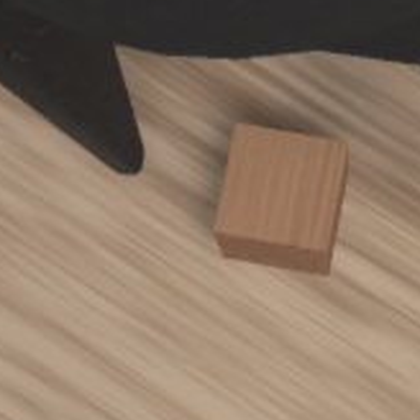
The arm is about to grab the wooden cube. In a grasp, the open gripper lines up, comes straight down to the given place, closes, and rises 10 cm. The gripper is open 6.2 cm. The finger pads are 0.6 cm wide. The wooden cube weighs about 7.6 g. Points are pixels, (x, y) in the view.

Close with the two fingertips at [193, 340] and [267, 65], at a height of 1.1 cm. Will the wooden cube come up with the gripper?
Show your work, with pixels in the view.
Way in: clear.
The fingers overlap it by 1.3 cm from their tips.
Width at the pads: 2.2 cm
Once gripped, the pads press on it head-on.
Weight: about 7.6 g
Center of mass: [283, 201], 1.1 cm horizontally from the middle of where it's gripped
The pads can hold that.
Answer: Yes.
